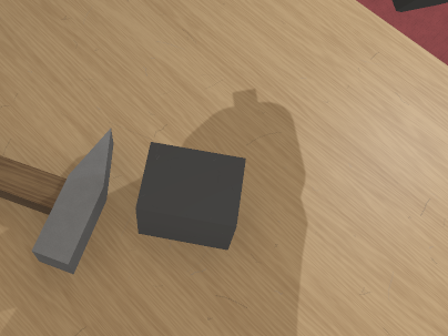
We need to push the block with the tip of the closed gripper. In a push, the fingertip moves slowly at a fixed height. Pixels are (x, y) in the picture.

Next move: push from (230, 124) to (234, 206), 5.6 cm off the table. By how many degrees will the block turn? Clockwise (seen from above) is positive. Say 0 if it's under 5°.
44
